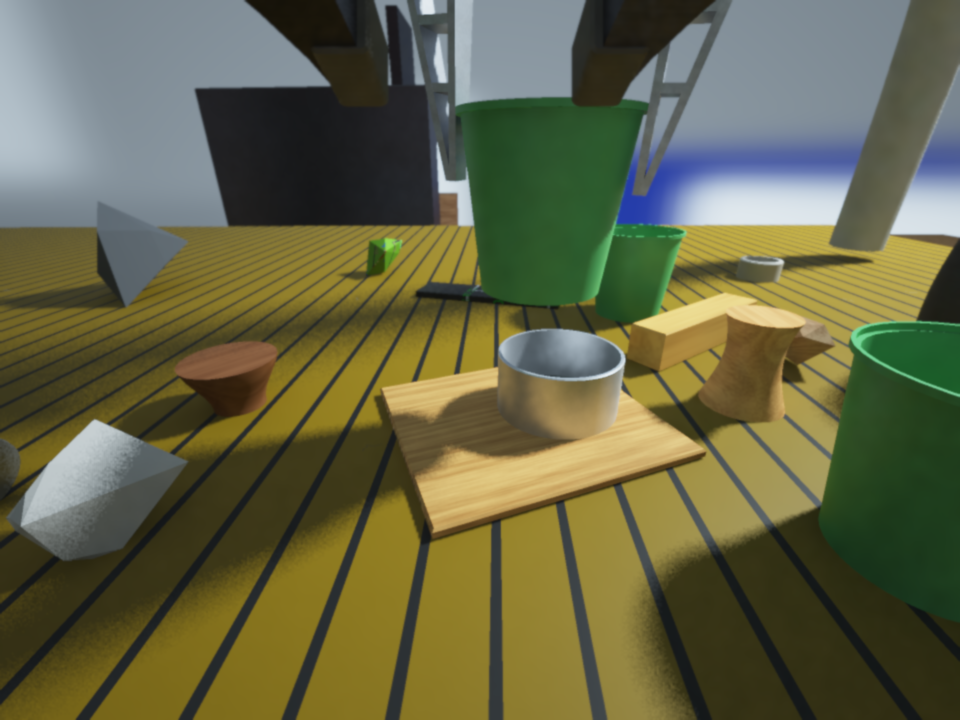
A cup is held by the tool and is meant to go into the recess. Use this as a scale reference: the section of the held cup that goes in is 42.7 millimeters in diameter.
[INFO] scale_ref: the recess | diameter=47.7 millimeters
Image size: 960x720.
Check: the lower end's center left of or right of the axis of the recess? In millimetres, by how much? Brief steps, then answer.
Lower end at (538, 287), recess at (560, 351)
Gap along the axis ≈ 27.8 mm
Pushed straight in, it lands at (535, 355)
Its miss has a component of 24.4 px left
Scale that way ≈ 2.52 px/mm
Offset = 24.4 / 2.52 = 9.7 mm
=> left, 9.7 mm

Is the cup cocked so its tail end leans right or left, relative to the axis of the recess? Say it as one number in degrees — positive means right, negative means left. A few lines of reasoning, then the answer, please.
Lower end at (538, 287)
50 mm back along its center line: (548, 134)
If it were straight, that would be at (546, 134)
The difference has a component of 1.9 px right
At about 3.16 px/mm, that's 1.9 / 3.16 = 0.6 mm
Its tail end leans asin(0.6 / 50) = 1° that way, so its lower end points left
=> 1

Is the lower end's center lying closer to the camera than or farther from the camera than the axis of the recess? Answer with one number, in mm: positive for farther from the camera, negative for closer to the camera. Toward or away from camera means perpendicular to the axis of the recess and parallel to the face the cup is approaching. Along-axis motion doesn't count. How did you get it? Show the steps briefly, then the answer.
Lower end at (538, 287), recess at (560, 351)
Gap along the axis ≈ 27.8 mm
Pushed straight in, it lands at (535, 355)
Its miss has a component of 5.8 px closer to the camera
Scale that way ≈ 1.01 px/mm
Offset = 5.8 / 1.01 = 5.7 mm
=> -5.7

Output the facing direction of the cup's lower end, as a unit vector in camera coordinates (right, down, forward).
[0.00, 0.90, 0.44]

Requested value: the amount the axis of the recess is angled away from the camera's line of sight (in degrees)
67 degrees
